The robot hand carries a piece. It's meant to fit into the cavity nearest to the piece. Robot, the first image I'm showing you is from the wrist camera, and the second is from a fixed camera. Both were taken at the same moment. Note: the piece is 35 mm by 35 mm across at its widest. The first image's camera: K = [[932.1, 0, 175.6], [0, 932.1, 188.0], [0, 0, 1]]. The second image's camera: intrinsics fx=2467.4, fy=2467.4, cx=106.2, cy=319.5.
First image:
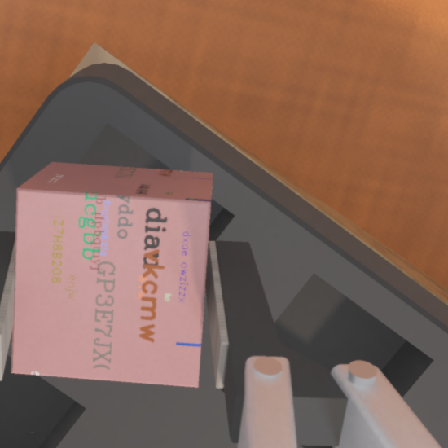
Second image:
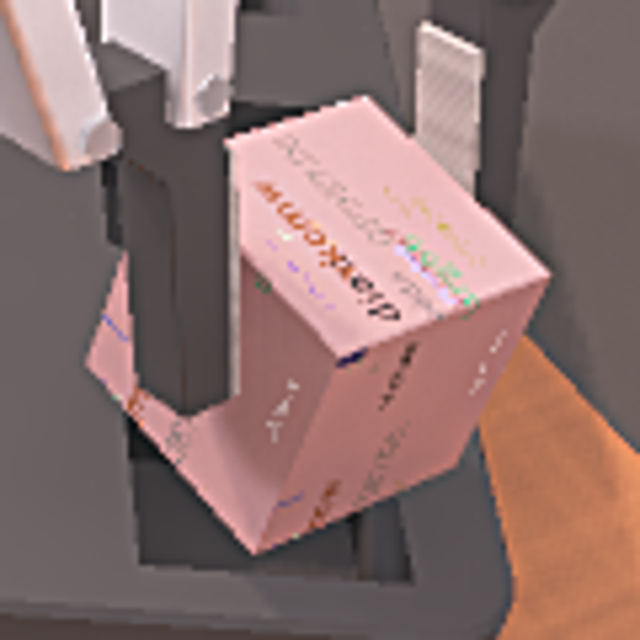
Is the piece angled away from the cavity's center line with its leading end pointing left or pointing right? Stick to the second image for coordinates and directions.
Left
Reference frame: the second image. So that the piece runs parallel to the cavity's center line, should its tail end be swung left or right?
Left
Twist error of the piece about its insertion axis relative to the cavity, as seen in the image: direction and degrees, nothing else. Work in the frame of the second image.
counterclockwise 33°
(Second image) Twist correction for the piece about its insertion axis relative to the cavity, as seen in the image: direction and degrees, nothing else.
clockwise 33°
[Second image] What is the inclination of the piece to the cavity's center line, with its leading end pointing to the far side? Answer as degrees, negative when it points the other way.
-1
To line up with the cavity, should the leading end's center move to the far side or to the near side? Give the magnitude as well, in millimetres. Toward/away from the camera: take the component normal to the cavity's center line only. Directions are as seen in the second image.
Far side, 0.6 mm
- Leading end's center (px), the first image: [128, 245]
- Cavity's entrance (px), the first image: [125, 231]
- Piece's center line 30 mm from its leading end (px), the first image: [111, 282]
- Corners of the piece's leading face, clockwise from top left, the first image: [52, 161], [213, 172], [202, 328], [46, 316]
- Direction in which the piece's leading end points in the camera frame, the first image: [0.05, -0.17, 0.98]
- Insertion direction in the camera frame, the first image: [0.00, -0.20, 0.98]
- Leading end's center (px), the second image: [270, 417]
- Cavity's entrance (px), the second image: [263, 469]
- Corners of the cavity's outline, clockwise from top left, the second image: [119, 360], [375, 382], [415, 585], [139, 565]
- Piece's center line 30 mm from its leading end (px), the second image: [341, 248]
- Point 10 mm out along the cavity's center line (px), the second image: [280, 417]
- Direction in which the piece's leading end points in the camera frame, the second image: [-0.24, 0.70, 0.67]
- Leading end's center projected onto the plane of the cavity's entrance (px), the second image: [253, 469]
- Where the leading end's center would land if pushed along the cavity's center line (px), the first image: [130, 234]
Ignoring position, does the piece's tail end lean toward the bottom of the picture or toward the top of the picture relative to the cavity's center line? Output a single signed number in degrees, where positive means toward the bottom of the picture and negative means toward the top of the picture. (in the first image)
-2
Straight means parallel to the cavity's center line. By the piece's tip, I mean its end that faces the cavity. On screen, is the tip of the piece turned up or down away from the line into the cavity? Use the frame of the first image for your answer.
down
